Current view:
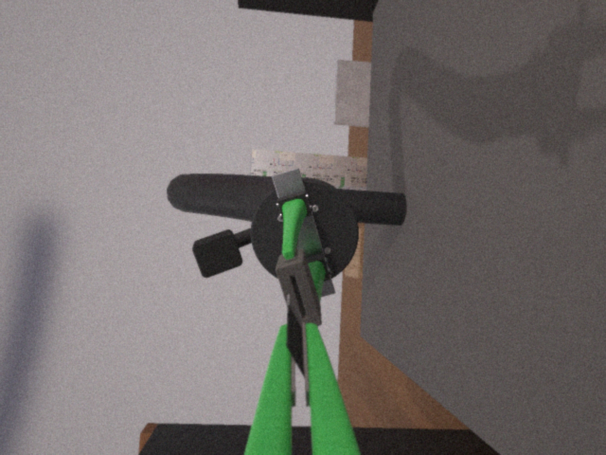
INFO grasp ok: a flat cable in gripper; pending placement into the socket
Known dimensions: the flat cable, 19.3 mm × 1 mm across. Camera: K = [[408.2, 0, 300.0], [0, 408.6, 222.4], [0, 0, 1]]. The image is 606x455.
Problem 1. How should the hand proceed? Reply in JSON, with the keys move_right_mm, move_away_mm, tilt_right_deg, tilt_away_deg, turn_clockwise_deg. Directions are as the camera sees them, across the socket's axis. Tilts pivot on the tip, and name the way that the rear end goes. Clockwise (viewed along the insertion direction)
{"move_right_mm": -0.7, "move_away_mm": -1.9, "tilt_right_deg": -3, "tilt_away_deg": -3, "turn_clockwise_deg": 10}
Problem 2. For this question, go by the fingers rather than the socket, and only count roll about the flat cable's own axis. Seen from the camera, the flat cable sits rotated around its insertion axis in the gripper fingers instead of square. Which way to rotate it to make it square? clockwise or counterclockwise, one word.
clockwise
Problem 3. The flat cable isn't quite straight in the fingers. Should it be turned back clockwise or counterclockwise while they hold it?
It should be turned back clockwise, 26 degrees.
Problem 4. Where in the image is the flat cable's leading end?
(299, 314)
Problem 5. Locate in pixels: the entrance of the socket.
(298, 297)
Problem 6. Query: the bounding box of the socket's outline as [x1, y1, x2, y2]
[289, 275, 307, 318]
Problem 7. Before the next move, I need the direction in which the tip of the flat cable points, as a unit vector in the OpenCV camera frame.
[-0.02, -0.22, 0.97]
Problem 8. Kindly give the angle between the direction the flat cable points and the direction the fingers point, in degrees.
0 deg
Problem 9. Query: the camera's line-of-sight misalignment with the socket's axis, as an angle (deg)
21 deg
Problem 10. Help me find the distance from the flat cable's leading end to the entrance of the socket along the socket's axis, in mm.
14 mm
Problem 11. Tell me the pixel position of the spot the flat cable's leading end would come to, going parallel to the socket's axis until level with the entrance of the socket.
(300, 301)
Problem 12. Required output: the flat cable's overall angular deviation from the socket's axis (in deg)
4 deg
